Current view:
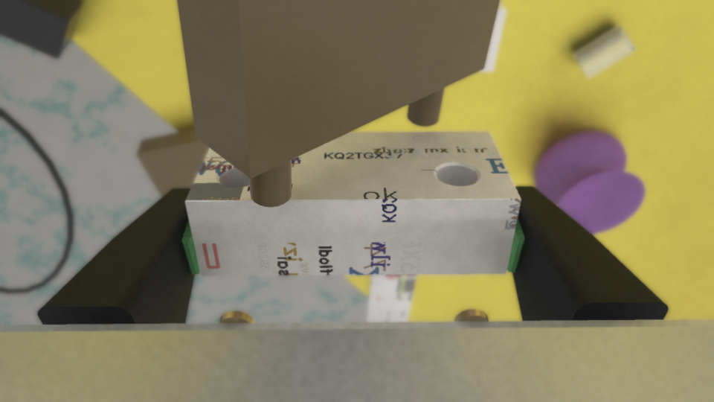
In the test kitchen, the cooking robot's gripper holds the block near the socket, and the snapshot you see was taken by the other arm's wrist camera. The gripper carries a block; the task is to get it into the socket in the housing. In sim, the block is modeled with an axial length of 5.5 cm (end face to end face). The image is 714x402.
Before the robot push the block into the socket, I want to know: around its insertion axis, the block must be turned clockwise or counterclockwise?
Clockwise
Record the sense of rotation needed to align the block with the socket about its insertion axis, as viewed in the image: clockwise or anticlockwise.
clockwise
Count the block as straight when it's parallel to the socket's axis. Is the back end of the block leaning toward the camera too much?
Yes
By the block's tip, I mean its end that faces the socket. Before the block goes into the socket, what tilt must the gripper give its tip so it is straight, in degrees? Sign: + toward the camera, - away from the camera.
+5°
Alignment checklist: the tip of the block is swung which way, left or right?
left
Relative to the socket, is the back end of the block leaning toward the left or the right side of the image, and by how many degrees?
Toward the right side, 4 degrees
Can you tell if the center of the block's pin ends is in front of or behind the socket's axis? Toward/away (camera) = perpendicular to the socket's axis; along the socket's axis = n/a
Behind
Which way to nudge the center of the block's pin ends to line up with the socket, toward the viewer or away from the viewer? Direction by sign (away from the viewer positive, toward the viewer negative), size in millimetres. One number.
-5.1
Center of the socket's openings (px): (348, 174)
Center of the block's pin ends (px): (355, 153)
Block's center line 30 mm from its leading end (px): (366, 17)
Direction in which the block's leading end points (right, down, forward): [-0.07, 0.78, 0.63]
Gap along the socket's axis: 2.2 mm
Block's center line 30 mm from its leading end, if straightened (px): (354, 12)
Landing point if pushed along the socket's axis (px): (355, 162)
